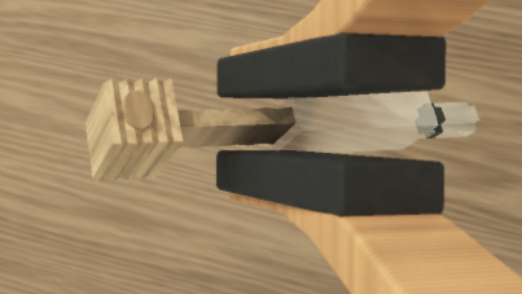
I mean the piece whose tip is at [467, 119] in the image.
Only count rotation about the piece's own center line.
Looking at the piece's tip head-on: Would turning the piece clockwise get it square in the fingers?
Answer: no
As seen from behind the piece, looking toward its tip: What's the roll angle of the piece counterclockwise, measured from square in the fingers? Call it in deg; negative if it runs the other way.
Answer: 25
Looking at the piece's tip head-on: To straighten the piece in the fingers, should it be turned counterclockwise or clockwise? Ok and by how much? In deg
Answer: counterclockwise, 25 deg
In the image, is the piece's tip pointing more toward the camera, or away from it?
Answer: away
